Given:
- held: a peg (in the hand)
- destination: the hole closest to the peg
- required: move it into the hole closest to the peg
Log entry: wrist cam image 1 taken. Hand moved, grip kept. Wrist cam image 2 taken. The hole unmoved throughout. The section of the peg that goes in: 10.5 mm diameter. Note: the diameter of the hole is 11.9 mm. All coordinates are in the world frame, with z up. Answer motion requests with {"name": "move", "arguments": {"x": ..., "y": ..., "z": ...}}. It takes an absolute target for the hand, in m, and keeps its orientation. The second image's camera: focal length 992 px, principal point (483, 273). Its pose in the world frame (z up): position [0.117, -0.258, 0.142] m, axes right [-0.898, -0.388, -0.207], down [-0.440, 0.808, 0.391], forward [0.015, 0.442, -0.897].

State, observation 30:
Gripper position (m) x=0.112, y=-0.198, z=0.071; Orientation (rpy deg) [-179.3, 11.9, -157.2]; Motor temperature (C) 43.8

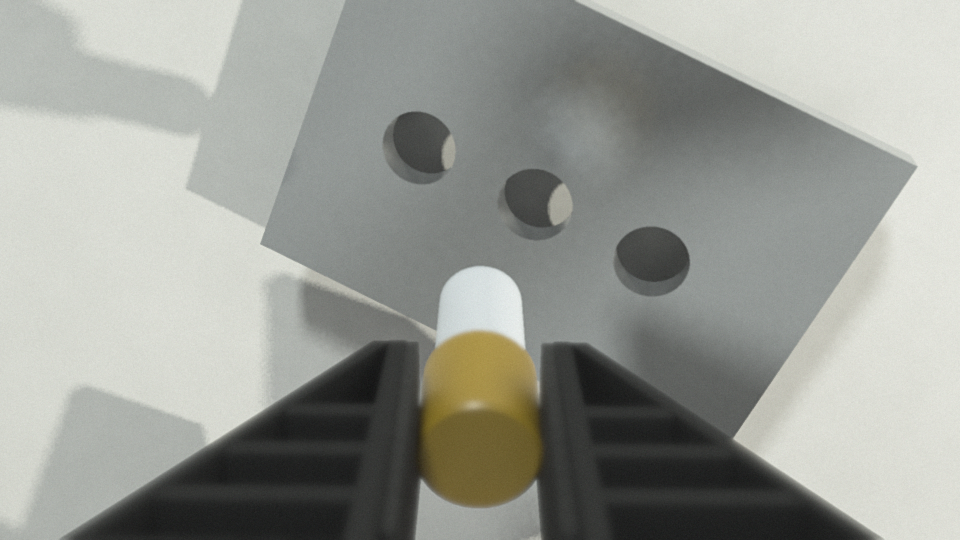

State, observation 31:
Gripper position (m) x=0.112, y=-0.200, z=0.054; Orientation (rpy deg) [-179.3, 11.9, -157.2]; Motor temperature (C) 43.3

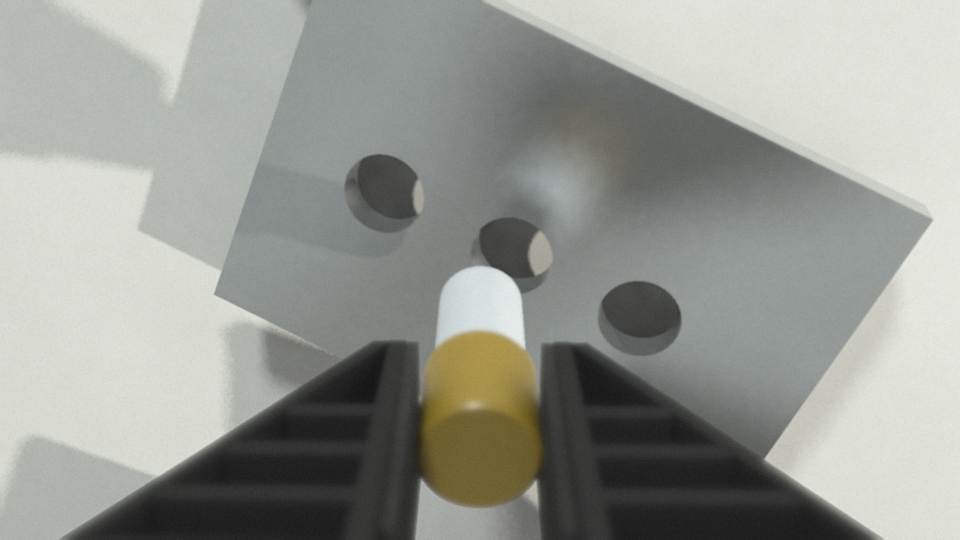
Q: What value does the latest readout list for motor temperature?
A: 43.3 C
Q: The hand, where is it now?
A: x=0.112, y=-0.200, z=0.054
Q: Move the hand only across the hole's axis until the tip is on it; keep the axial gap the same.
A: {"name": "move", "arguments": {"x": 0.111, "y": -0.201, "z": 0.054}}
